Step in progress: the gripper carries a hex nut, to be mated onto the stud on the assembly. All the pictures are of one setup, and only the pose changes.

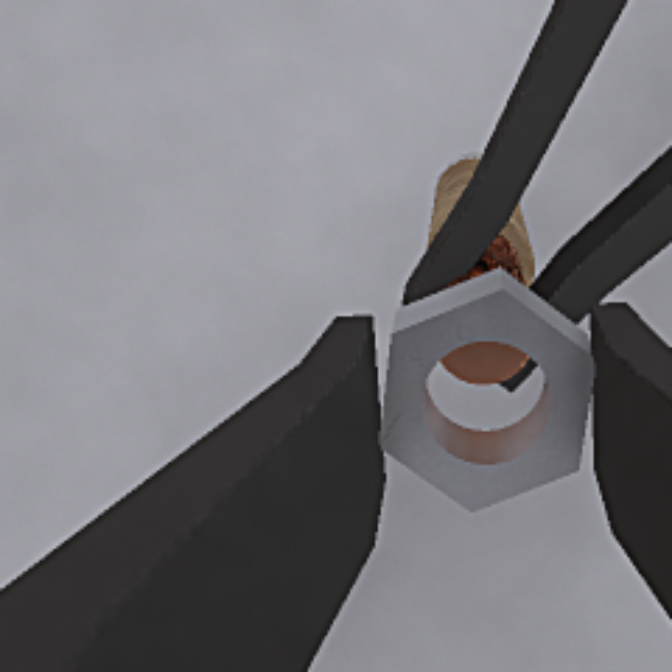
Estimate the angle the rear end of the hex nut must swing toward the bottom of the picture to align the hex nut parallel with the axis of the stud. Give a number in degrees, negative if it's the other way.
0
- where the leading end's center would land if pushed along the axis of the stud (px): [483, 336]

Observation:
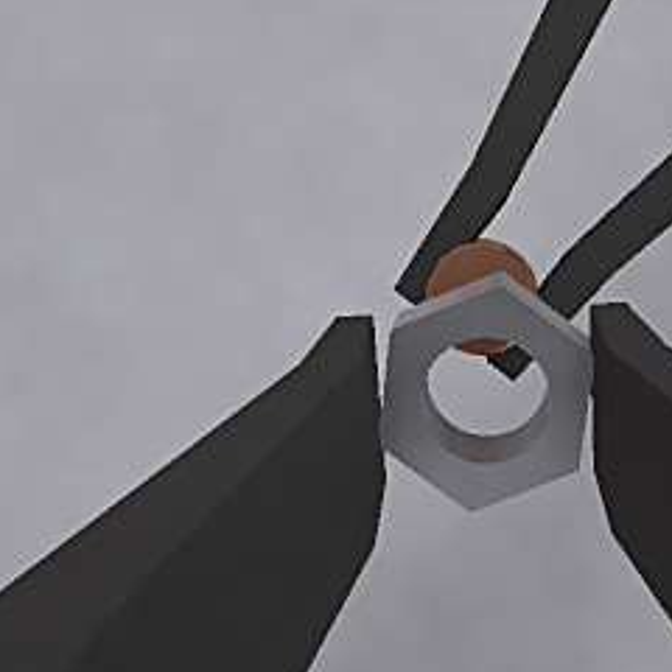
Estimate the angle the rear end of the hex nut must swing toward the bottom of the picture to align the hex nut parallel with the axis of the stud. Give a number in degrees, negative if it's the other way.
-9
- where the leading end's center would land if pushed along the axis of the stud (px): [487, 375]

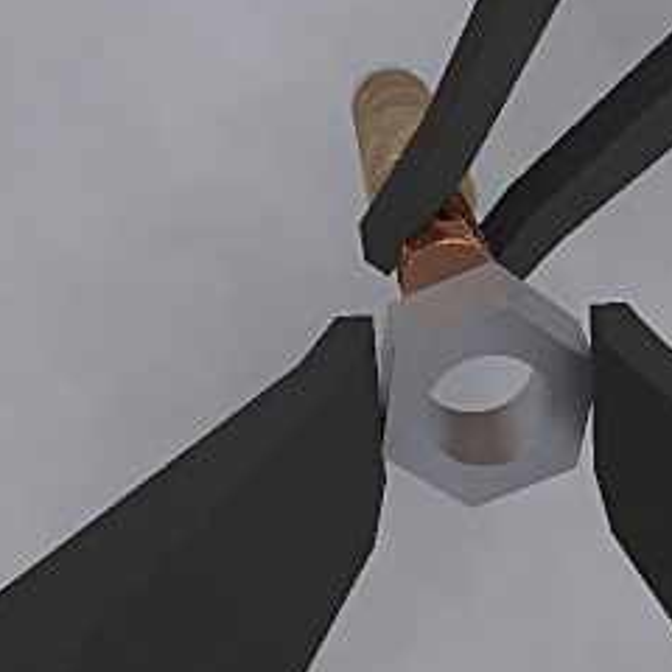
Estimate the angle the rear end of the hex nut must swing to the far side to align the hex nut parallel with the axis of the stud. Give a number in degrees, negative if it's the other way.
-7
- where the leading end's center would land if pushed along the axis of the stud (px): [451, 287]
